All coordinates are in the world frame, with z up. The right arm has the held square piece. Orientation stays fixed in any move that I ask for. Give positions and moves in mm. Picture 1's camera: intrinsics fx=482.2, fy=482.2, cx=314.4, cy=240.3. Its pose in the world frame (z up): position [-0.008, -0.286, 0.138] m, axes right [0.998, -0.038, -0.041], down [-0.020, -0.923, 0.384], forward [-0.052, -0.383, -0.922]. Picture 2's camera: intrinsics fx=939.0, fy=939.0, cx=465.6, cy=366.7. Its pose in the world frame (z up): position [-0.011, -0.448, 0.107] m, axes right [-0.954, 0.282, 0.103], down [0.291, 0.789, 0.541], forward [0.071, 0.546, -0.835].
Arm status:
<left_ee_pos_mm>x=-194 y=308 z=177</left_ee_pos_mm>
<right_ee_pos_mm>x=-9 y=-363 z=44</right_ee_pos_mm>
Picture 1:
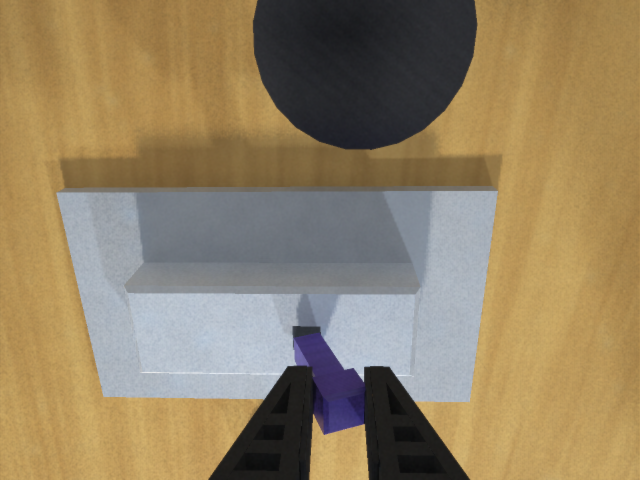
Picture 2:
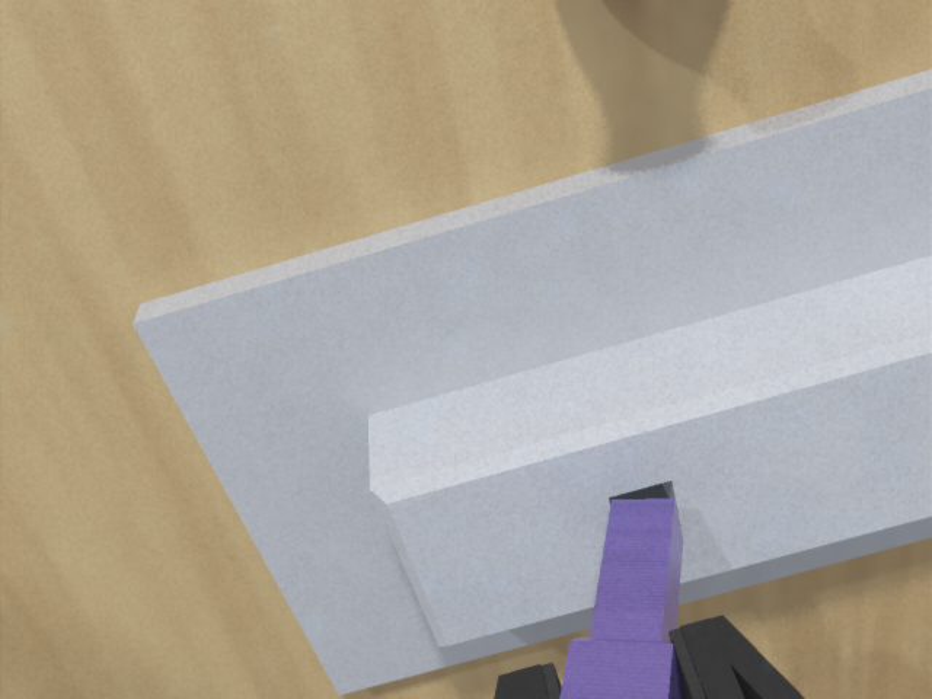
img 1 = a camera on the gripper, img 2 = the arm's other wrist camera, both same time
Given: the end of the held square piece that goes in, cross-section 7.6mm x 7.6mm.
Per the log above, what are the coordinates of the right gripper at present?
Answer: x=-9 y=-363 z=44
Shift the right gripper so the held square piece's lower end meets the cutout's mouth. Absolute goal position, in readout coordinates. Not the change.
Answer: x=-9 y=-362 z=41
